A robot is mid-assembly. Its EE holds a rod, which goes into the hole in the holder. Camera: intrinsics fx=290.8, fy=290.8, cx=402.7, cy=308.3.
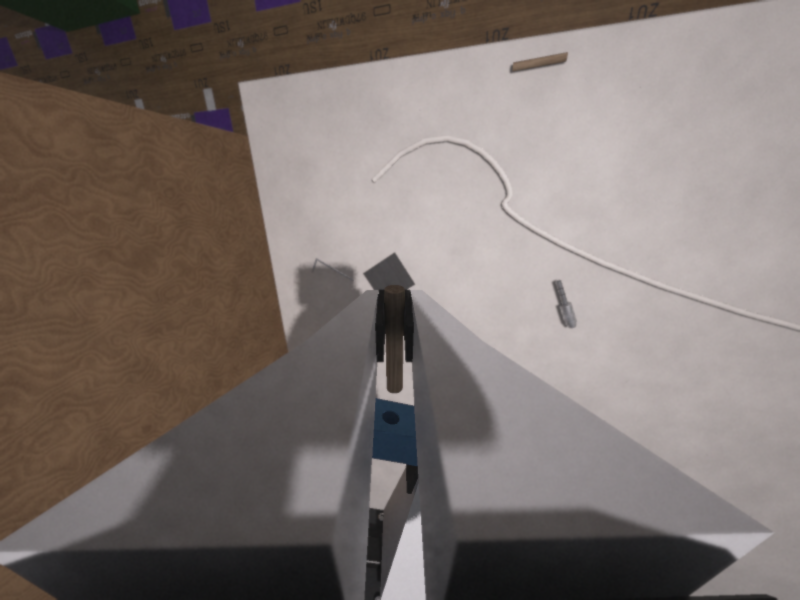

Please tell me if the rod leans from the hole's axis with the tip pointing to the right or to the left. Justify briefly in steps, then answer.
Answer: Tip at (394, 387)
30 mm back along its center line: (394, 328)
If it were straight, that would be at (414, 325)
The difference has a component of 17.7 px to the left
At about 2.66 px/mm, that's 17.7 / 2.66 = 6.7 mm
Its rear end leans asin(6.7 / 30) = 13° that way, so its tip points to the right
Answer: right

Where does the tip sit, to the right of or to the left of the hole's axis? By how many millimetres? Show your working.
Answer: Tip at (394, 387), hole at (390, 417)
Gap along the axis ≈ 15.7 mm
Pushed straight in, it lands at (385, 415)
Its miss has a component of 5.4 px to the left
Scale that way ≈ 2.28 px/mm
Offset = 5.4 / 2.28 = 2.4 mm
Answer: left, 2.4 mm

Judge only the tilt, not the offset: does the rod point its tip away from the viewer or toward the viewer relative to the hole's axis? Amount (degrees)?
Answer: away, 10°

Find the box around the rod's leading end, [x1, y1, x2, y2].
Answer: [386, 381, 402, 393]

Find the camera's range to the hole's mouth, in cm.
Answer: 13.7 cm

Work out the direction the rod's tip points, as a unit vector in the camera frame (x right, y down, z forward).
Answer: [-0.01, 0.87, 0.50]

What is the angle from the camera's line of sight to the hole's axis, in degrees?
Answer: 48°
